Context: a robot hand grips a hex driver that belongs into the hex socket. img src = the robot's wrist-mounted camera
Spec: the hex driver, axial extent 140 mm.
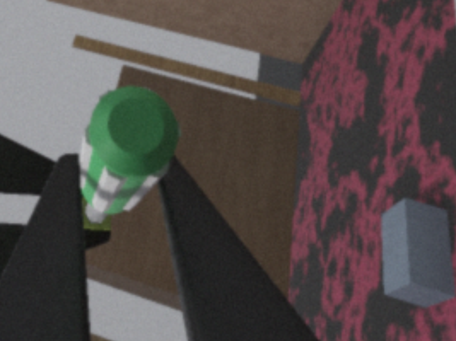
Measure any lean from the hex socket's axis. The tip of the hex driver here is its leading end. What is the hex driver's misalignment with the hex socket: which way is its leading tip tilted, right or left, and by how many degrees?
Left, 3 degrees
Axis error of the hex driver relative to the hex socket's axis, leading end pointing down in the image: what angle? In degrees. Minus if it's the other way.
+5
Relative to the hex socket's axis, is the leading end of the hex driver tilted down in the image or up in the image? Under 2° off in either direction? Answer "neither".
down
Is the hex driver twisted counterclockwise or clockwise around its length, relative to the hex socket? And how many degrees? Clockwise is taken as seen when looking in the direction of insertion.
0°
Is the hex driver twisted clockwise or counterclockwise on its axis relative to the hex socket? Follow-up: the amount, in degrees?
0°
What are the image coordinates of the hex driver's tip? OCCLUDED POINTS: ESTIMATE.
(95, 212)
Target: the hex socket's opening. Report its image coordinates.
(95, 213)
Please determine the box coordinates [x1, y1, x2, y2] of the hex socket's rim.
[85, 203, 105, 223]
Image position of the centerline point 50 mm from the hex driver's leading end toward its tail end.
(103, 195)
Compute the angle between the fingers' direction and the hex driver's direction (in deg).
60°
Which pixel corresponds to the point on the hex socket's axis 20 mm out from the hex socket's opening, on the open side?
(95, 212)
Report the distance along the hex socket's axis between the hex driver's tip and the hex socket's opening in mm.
Unclear when looking along the axis: roughly 1 to 27 mm. A look from the side would settle it.
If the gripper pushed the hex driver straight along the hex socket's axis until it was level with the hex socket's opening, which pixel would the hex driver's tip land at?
(95, 213)
